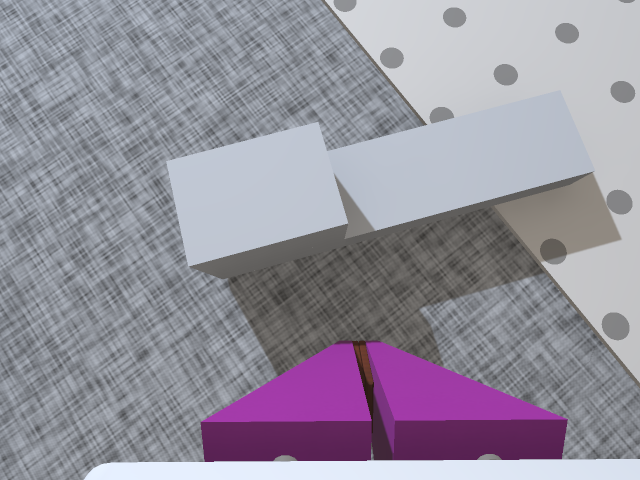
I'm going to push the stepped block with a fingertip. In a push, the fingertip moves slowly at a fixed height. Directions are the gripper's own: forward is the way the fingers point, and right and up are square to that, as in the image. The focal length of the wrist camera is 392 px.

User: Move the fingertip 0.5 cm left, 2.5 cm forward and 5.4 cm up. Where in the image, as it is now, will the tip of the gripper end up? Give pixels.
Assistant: (338, 181)

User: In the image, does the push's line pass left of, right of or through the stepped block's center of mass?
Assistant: Left of it

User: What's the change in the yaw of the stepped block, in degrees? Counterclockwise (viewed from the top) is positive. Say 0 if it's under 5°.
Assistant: -18
